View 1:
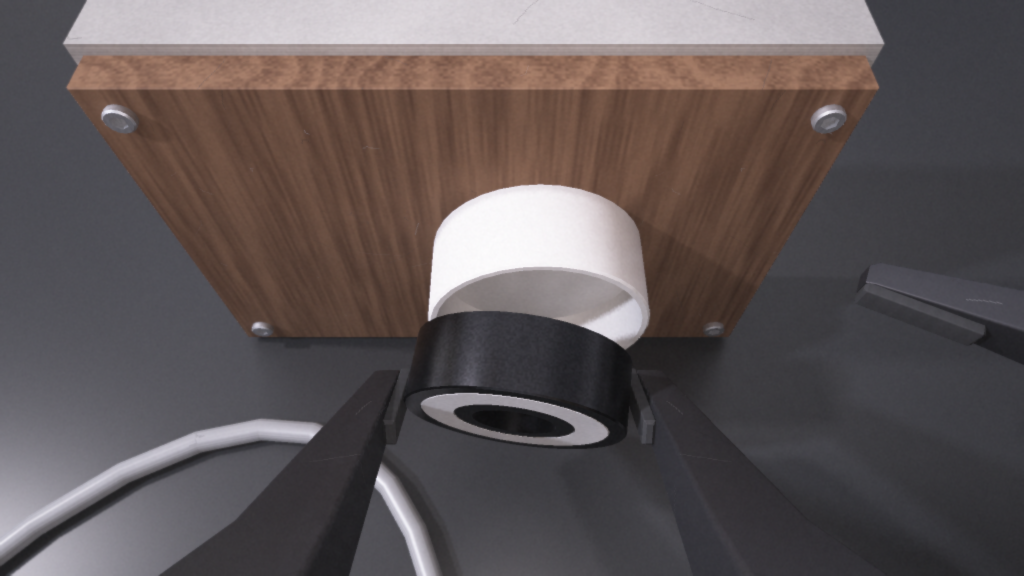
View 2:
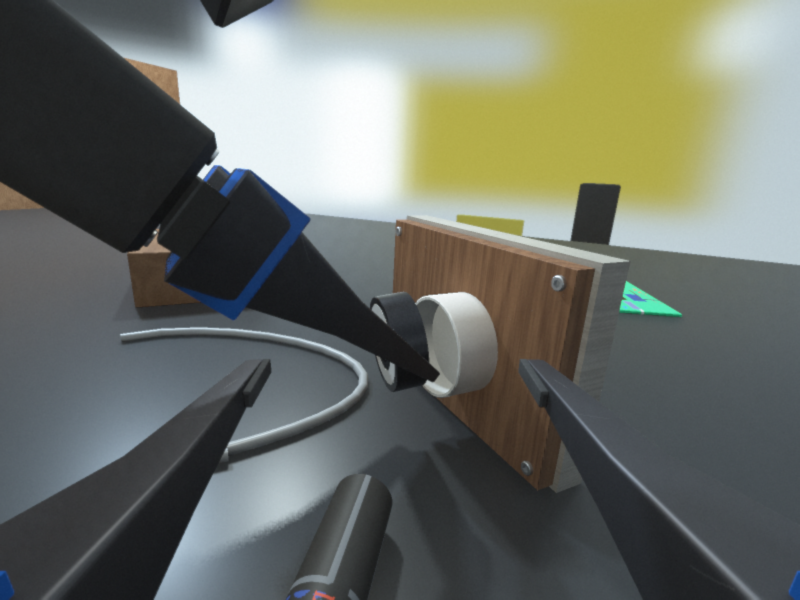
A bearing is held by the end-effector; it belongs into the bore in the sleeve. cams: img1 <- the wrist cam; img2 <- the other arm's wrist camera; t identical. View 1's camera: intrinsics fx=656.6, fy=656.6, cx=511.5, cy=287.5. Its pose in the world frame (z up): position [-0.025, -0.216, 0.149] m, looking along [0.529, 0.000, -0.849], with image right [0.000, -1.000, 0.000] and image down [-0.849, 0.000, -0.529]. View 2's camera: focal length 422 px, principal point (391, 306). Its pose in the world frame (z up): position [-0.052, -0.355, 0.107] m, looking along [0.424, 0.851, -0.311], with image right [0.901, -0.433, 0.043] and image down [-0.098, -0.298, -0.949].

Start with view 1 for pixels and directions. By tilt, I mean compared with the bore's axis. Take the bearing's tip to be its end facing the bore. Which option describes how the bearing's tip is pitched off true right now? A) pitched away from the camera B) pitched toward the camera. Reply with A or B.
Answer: B

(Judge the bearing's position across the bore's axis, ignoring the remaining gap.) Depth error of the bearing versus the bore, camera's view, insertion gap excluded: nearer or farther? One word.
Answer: nearer

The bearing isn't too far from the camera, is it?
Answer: No, it isn't.

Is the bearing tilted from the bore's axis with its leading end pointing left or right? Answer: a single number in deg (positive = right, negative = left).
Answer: +9

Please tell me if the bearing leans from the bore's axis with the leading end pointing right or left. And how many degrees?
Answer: right, 9°
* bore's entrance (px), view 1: (538, 326)
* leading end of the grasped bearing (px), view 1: (523, 354)
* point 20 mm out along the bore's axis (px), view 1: (541, 427)
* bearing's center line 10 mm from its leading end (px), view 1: (515, 409)
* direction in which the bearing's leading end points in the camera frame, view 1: [0.15, -0.90, 0.41]
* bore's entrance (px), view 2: (430, 346)
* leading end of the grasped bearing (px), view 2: (411, 338)
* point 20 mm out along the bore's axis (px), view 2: (386, 353)
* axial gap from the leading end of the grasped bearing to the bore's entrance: 8 mm
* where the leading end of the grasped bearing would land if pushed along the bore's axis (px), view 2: (427, 336)
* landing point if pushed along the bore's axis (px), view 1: (523, 316)
